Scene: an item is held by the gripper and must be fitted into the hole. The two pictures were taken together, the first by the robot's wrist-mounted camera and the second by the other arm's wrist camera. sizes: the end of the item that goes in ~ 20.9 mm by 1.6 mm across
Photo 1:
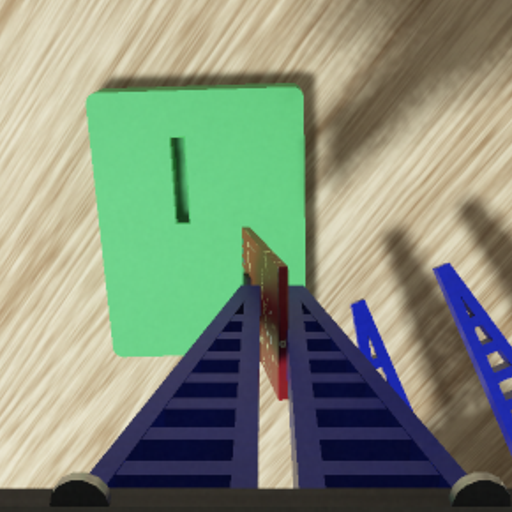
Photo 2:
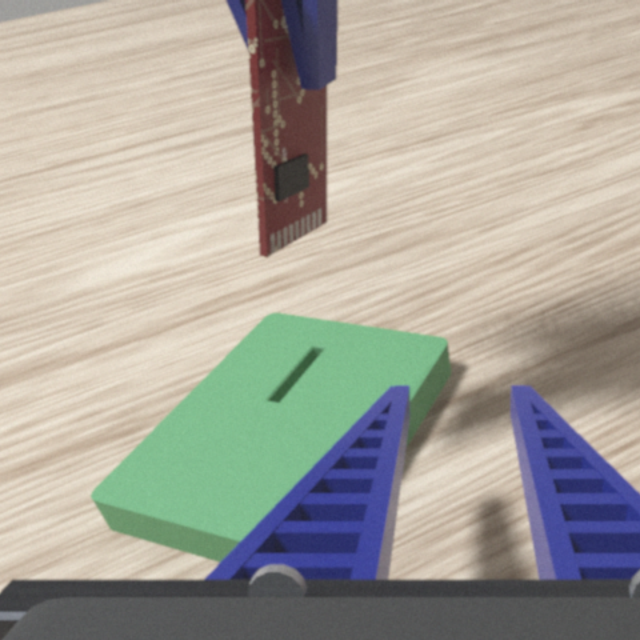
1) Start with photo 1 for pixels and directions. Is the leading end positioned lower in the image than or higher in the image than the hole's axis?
Lower
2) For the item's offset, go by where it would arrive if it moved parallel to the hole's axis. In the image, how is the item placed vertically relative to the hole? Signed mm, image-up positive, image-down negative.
-10 mm
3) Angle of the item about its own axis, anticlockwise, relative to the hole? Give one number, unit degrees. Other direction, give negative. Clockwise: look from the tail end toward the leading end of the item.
-2
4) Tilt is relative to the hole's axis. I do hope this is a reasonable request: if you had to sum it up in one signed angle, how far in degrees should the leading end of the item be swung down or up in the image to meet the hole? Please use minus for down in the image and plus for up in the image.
+9°
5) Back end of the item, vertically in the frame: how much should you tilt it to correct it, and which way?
9°, down
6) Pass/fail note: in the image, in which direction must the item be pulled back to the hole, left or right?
Left
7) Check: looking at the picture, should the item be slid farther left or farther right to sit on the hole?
Farther left
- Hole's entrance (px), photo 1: (180, 181)
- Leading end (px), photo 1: (246, 275)
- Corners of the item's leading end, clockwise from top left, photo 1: (241, 226), (249, 226), (250, 322), (243, 322)
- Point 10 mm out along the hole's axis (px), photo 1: (176, 190)
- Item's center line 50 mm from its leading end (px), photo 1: (283, 334)
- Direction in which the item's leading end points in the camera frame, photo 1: [-0.14, -0.21, 0.97]
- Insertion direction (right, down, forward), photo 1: [0.01, -0.37, 0.93]
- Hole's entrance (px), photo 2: (296, 372)
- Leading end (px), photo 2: (295, 239)
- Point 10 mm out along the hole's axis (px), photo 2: (287, 340)
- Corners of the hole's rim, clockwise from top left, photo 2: (313, 345), (324, 347), (278, 401), (267, 399)
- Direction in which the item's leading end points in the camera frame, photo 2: [-0.10, 0.82, 0.57]
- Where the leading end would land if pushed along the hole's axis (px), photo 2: (339, 412)
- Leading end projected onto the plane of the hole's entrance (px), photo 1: (250, 219)
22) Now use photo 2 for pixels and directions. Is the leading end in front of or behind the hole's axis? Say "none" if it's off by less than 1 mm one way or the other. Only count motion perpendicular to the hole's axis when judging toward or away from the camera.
In front
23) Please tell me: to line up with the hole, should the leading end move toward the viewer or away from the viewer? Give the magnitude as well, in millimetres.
Away, 20 mm
